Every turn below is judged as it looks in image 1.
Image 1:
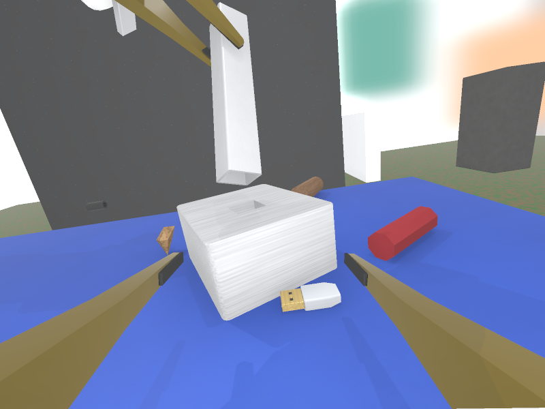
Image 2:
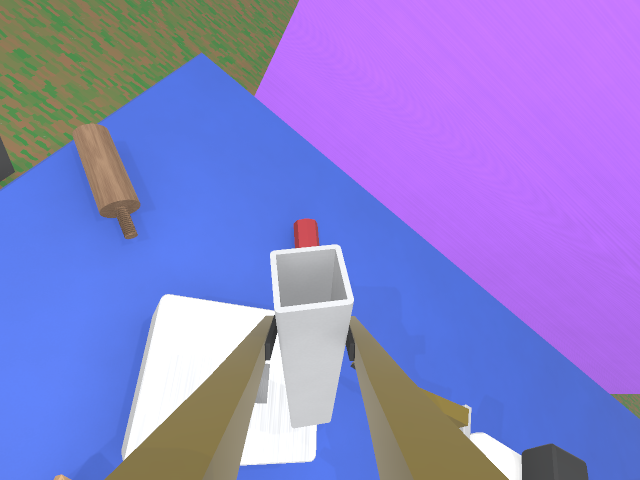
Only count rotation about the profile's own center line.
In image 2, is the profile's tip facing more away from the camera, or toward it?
away
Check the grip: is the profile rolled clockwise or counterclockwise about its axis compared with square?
clockwise
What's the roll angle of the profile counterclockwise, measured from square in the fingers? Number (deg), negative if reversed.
-8
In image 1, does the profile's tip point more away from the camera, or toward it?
toward
